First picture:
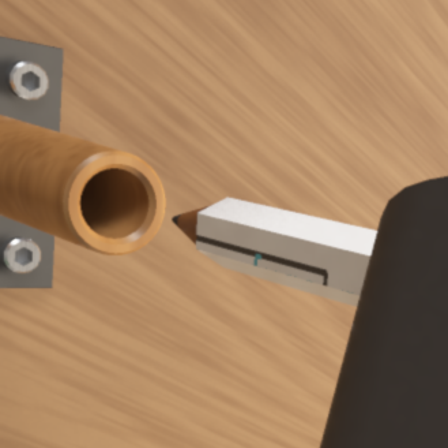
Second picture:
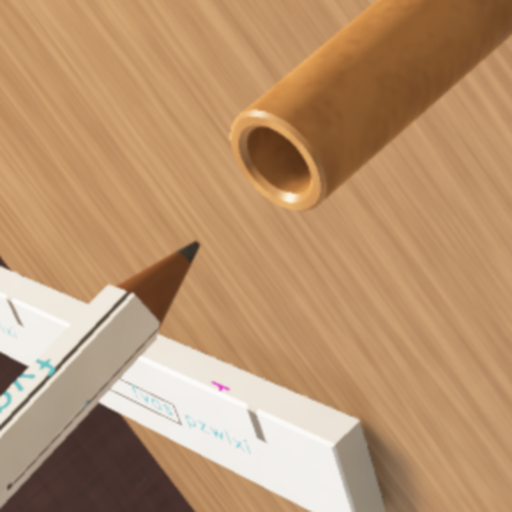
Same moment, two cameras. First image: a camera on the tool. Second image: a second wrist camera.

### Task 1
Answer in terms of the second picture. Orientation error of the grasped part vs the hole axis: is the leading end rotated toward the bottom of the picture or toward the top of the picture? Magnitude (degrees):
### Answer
Up, 5 deg
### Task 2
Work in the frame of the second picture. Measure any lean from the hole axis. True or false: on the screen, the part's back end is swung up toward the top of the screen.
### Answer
False
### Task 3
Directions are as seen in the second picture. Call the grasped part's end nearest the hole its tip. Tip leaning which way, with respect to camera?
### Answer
Toward the camera.
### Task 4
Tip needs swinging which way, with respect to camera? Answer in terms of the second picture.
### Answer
Away from the camera.
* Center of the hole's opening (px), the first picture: (118, 204)
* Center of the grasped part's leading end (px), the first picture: (174, 219)
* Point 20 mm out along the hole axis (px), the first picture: (226, 241)
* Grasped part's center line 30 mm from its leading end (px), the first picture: (346, 264)
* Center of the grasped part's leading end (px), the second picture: (197, 243)
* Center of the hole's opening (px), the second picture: (274, 163)
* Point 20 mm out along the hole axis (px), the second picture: (135, 282)
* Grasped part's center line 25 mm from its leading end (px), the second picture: (29, 421)
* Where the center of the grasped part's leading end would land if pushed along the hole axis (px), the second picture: (279, 172)
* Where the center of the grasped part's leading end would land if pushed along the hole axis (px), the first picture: (111, 198)
